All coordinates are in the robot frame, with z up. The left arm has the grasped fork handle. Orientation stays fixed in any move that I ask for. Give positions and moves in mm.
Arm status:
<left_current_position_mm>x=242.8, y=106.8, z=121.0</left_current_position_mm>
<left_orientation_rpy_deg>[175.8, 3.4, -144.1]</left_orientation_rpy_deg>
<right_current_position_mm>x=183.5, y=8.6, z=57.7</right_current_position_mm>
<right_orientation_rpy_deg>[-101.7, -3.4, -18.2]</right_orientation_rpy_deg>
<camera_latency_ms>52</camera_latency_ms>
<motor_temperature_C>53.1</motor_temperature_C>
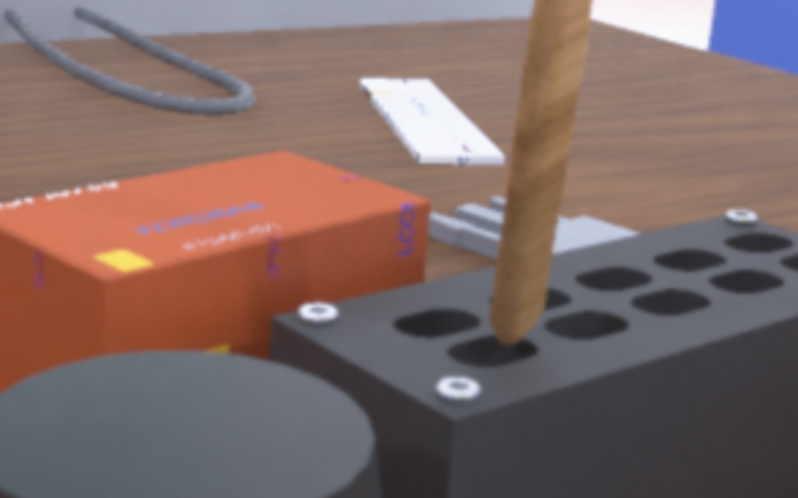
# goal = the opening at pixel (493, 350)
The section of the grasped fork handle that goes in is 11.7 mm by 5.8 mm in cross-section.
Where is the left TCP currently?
x=242.8, y=106.8, z=121.0
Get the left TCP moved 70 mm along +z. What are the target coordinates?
x=242.8, y=106.8, z=191.0
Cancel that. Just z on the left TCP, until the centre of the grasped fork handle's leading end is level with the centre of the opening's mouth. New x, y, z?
x=242.8, y=106.8, z=120.2
